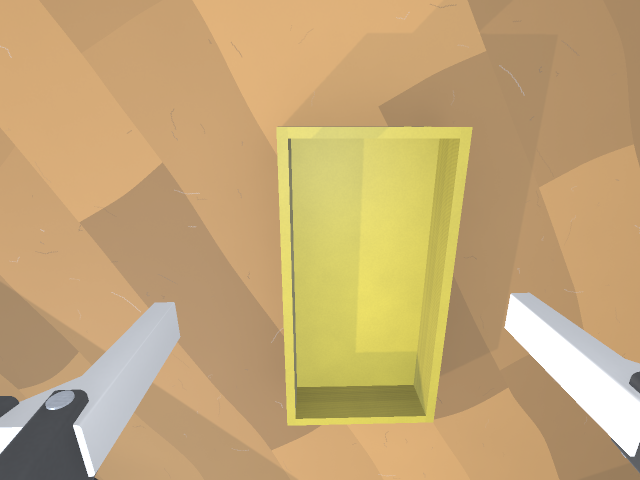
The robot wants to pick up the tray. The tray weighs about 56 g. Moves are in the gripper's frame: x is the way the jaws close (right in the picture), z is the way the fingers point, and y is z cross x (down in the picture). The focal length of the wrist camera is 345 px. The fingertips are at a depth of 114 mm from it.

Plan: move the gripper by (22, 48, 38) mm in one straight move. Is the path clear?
Yes

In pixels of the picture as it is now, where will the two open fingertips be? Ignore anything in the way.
(267, 365) and (494, 358)

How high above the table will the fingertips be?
15 mm
